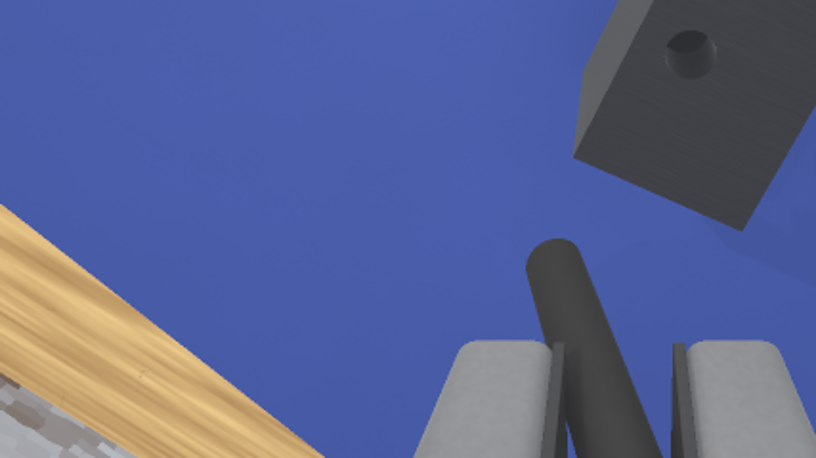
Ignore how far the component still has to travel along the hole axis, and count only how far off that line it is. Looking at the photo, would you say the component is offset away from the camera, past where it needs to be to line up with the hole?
Yes

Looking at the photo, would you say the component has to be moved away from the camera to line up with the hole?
No

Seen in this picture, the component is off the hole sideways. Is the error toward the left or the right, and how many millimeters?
Toward the left, 19.3 mm

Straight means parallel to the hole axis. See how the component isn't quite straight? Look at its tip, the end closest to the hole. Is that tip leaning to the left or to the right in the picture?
Left

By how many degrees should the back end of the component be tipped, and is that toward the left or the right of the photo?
16°, toward the left.
